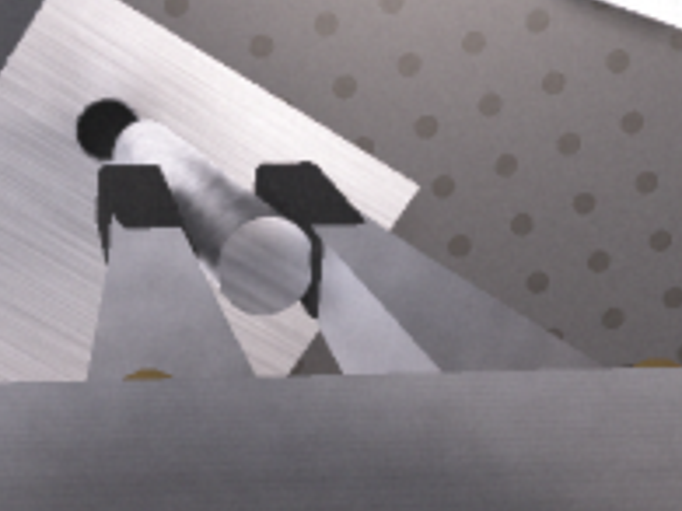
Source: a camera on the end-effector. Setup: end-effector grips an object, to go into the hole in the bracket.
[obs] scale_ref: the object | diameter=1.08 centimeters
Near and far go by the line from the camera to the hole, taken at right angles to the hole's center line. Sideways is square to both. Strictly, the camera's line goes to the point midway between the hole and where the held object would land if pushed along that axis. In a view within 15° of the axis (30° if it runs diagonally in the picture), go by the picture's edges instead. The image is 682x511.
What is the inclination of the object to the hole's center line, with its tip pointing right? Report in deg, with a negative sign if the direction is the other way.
-7
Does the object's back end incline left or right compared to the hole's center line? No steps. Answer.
Right
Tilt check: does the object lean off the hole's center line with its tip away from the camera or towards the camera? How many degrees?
Away, 1°
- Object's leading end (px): (146, 153)
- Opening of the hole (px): (108, 131)
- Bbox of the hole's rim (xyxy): [76, 101, 139, 162]
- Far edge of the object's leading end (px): (159, 182)
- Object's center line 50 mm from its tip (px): (264, 265)
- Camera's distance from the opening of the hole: 15.6 cm
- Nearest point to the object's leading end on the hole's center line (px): (116, 152)
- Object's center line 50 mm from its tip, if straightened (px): (218, 298)
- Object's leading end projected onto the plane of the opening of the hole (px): (135, 132)
